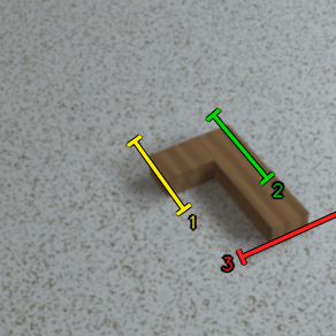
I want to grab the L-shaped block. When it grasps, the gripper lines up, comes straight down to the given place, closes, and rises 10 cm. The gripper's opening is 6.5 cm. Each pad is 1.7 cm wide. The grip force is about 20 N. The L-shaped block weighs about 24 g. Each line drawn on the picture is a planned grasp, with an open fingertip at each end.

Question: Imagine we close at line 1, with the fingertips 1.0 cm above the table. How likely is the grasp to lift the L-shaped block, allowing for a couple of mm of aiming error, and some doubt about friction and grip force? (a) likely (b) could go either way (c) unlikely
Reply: a
